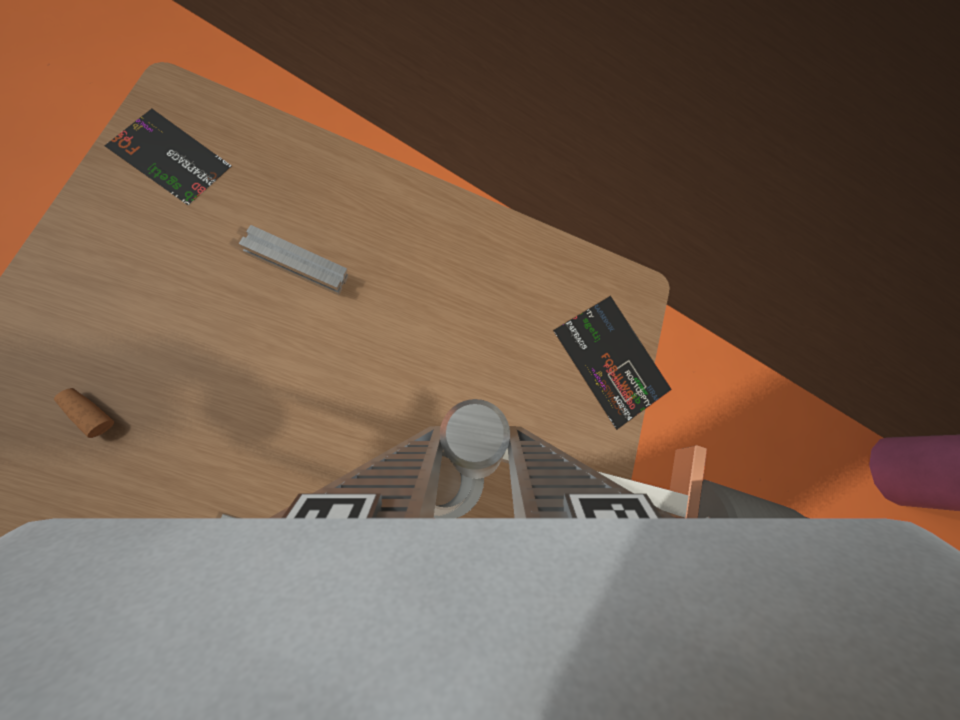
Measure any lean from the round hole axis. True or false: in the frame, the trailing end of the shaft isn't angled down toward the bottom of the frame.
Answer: True
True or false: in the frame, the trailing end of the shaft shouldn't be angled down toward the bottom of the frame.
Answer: False
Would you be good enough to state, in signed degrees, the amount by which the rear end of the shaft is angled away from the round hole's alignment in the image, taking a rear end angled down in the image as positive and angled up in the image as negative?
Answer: -2°
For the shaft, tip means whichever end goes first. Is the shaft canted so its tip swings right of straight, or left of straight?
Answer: Right
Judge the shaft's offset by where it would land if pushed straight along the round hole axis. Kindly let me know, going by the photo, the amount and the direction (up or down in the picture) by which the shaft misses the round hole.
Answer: Up, 10.3 mm
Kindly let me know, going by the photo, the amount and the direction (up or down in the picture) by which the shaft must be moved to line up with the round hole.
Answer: Down, 10.3 mm
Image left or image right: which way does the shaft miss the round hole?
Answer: Image right
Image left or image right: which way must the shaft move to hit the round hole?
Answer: Image left
